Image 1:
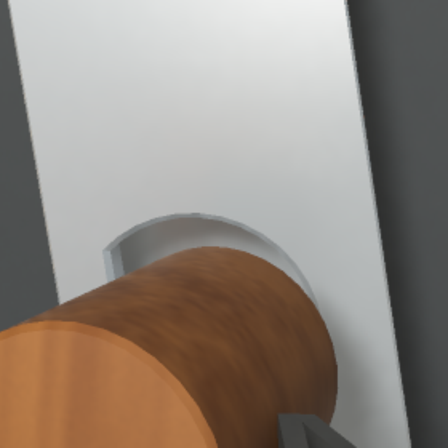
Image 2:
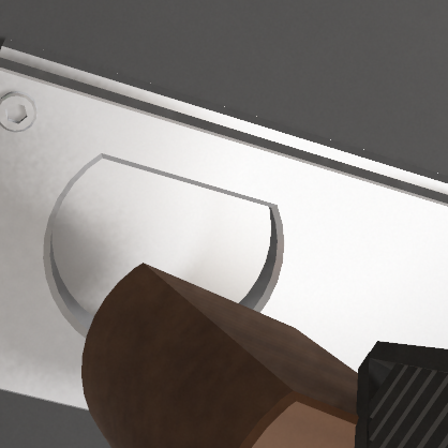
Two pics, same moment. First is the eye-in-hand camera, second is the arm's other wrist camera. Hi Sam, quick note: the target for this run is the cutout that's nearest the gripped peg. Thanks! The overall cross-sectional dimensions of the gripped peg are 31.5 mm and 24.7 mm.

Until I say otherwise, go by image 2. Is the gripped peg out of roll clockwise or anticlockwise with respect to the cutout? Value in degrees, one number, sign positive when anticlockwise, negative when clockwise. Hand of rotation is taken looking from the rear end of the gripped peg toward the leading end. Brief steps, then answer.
Across its leading end, its midline runs from (154, 431) to (228, 277)
Matched to the cutout, that would run from (167, 434) to (215, 273)
So it's rolled about 10° clockwise
Answer: -10

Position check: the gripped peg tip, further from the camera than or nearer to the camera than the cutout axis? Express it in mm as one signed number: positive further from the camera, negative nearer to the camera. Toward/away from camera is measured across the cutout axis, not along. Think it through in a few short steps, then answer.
Image 2: leading end at (191, 353), cutout at (166, 250)
Image 1: leading end at (219, 367), cutout at (196, 335)
Let g be the gap along the axis, d the offset away from image 2's camera, and s the offset to the right in image 2
s ≈ 1.0 mm
In image 2 it looks 14.7 mm out along the axis: 0.34 g + 0.94 d - 0.01 s = 14.7
In image 1 it looks 3.0 mm out along the axis: 0.4 g - 0.71 d - 0.58 s = 3.0
Solving: g = 22.4 mm, d = 7.6 mm
Answer: 7.6

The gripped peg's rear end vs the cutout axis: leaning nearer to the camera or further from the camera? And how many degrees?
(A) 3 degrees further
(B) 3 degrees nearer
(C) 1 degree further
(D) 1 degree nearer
B
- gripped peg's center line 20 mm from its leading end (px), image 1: (170, 407)
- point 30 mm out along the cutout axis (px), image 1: (170, 431)
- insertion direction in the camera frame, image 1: [0.16, -0.11, 0.98]
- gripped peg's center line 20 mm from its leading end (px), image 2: (244, 405)
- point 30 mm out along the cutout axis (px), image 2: (179, 328)
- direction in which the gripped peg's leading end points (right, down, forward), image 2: [-0.42, -0.08, 0.90]
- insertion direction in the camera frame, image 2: [-0.18, -0.18, 0.97]
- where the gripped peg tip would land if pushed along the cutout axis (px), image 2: (180, 293)
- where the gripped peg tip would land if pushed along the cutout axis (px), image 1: (232, 303)
